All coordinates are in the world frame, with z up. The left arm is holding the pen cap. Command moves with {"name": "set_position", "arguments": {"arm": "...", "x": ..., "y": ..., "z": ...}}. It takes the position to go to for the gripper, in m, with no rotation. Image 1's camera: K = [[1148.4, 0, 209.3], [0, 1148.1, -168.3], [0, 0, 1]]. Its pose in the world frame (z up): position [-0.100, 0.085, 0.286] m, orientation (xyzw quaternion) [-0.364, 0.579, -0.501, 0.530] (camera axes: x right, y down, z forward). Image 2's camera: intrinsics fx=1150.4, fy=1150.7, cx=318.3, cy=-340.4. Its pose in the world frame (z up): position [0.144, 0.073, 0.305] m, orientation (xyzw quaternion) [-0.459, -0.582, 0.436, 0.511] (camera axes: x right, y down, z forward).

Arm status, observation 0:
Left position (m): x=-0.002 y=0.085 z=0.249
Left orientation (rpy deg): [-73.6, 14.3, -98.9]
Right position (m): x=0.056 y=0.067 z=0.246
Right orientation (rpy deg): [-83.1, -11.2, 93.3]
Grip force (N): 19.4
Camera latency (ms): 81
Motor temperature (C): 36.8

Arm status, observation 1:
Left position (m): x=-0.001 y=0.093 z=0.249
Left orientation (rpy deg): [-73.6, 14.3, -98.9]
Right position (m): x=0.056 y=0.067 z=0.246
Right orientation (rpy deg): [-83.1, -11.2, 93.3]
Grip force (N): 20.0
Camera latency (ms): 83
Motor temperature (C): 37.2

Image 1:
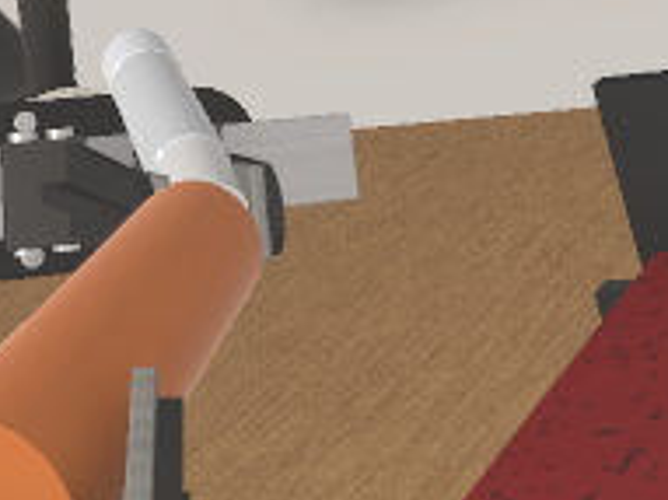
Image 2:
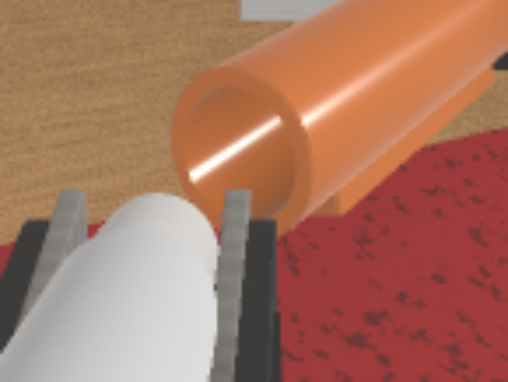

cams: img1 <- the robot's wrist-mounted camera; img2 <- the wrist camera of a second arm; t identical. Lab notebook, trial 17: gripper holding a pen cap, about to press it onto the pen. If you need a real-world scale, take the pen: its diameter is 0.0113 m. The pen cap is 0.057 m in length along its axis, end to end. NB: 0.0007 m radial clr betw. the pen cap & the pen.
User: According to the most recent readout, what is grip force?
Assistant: 20.0 N
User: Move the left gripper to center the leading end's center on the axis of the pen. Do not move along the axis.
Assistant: {"name": "set_position", "arguments": {"arm": "left", "x": 0.001, "y": 0.089, "z": 0.243}}
